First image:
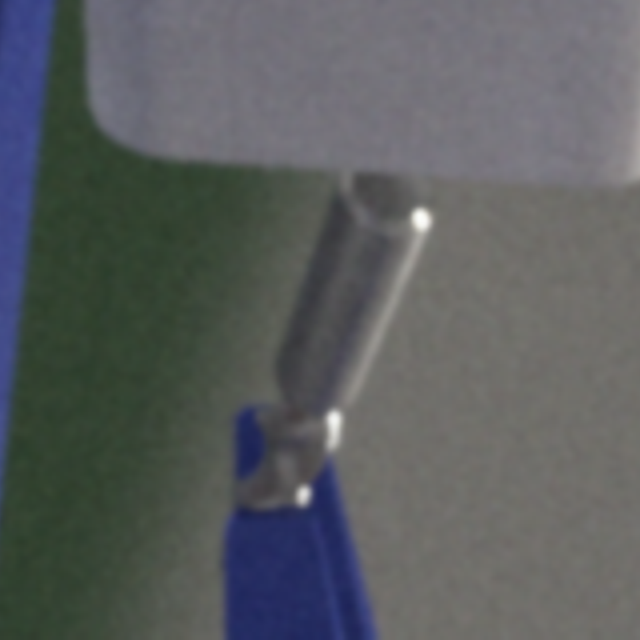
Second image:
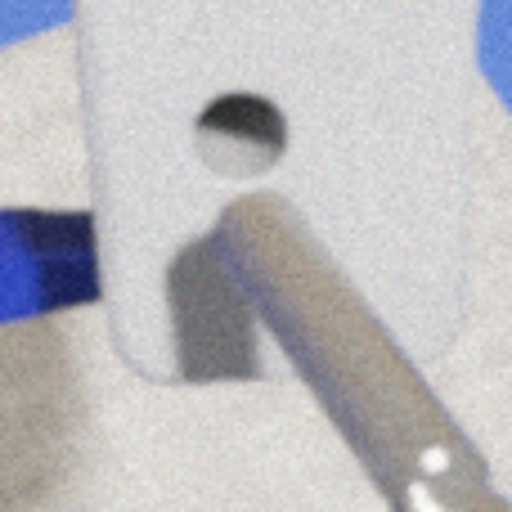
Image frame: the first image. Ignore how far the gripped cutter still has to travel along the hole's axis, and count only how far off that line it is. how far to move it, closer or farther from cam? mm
farther, 0.6 mm

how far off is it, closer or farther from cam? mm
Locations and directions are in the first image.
closer, 0.6 mm

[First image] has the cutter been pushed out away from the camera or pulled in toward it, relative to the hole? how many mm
pulled in toward the camera, 0.6 mm

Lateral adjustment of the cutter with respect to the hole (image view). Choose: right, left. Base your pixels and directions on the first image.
Right

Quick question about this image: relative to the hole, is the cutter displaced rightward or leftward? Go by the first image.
It's displaced leftward.

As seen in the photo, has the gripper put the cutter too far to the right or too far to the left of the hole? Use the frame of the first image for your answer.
It has put it too far to the left.

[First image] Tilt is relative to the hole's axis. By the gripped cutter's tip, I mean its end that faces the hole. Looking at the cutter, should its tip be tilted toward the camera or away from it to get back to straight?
away

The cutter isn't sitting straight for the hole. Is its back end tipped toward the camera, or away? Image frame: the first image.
Away

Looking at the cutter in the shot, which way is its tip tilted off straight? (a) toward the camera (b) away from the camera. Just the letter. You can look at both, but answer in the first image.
a

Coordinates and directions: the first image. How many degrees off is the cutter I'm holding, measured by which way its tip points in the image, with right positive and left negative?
9°
